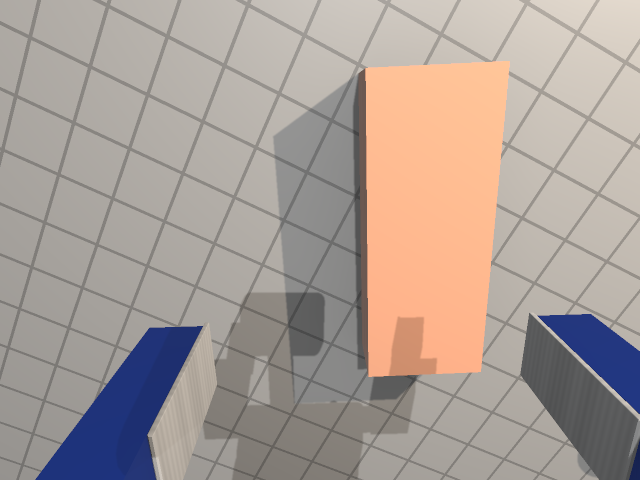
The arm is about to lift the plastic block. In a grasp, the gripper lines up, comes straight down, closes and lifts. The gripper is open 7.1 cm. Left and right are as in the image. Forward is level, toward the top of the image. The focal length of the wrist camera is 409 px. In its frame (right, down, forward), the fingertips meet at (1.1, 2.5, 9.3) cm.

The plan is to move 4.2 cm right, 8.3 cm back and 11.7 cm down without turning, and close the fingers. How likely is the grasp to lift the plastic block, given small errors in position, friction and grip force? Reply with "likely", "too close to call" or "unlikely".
likely

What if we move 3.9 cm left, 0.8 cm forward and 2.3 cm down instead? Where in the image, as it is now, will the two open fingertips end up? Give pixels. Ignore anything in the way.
(87, 280) and (345, 272)

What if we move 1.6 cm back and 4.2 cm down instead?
(247, 321) and (456, 315)
